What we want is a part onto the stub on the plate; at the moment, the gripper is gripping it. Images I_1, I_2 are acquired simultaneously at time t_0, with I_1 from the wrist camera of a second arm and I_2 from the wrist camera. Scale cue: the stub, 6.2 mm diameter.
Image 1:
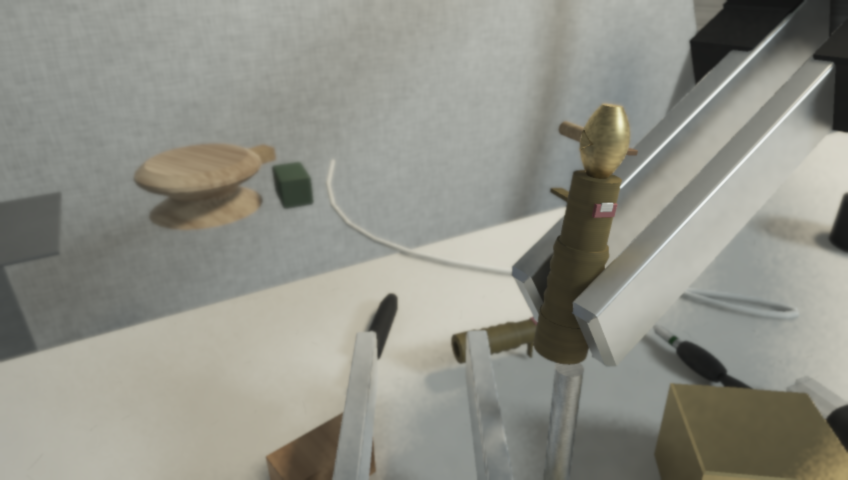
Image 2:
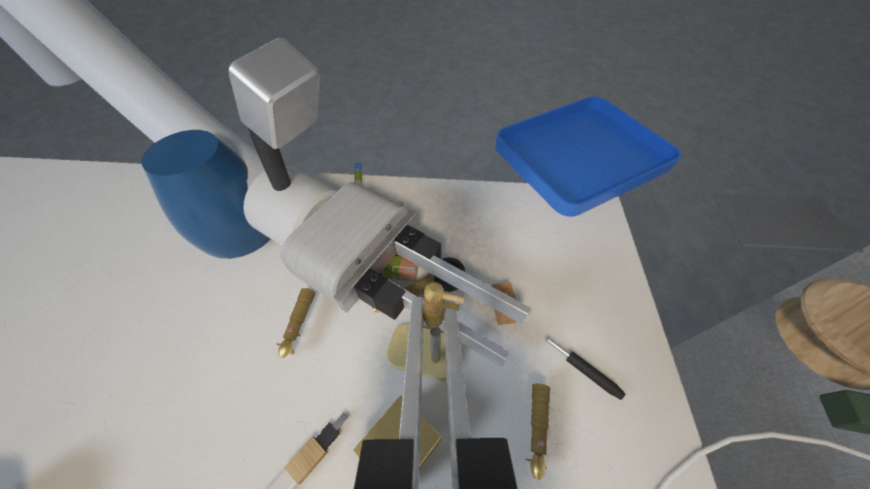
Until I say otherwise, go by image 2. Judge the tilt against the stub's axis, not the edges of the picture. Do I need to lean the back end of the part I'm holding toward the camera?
No.
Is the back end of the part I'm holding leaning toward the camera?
Yes.
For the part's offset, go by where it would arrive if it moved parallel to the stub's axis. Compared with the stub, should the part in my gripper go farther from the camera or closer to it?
It should go closer to the camera.
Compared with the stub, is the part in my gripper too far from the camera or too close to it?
It's too far from the camera.
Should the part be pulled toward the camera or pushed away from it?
pulled
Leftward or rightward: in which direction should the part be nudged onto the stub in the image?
Rightward
